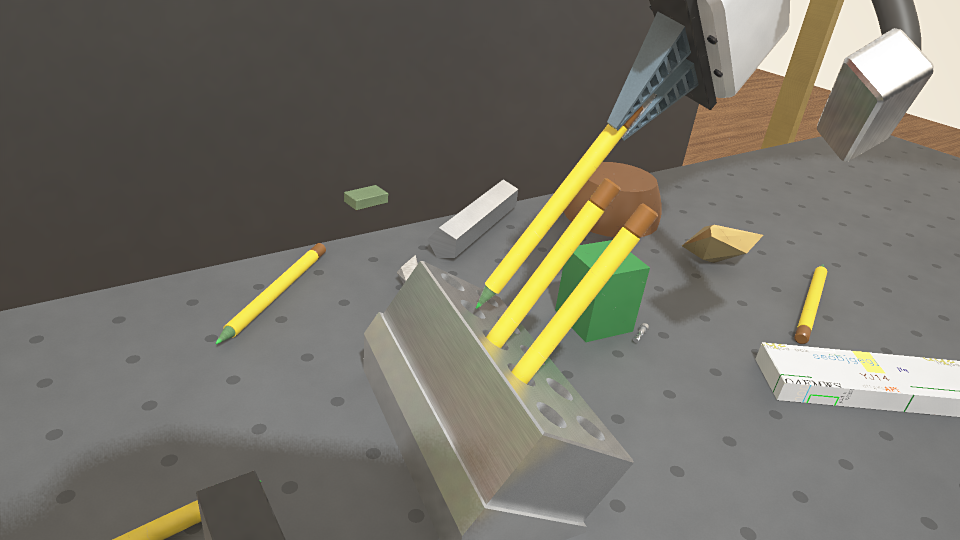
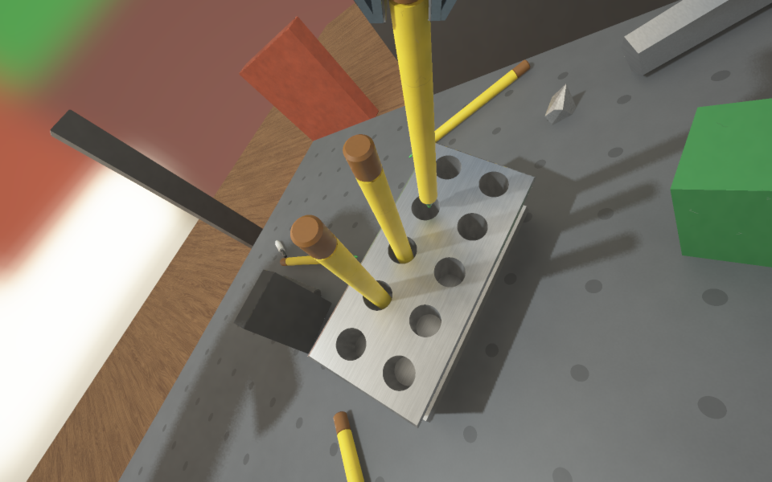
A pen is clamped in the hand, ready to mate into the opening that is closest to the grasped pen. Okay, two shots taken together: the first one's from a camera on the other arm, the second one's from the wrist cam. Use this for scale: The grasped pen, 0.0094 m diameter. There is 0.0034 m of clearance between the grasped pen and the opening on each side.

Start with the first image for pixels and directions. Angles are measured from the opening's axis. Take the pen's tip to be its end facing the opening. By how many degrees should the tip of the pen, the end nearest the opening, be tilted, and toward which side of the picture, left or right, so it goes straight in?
1.6° to the right

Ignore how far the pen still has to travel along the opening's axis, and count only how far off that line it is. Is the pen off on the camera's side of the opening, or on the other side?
the other side

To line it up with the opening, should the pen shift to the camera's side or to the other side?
the camera's side

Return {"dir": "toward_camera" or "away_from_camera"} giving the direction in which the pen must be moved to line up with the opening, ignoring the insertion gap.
{"dir": "toward_camera"}

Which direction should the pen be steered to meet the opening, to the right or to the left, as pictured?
It should be steered to the left.

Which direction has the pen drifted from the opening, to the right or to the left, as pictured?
It has drifted to the right.

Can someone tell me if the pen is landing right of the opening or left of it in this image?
It's landing right of it.
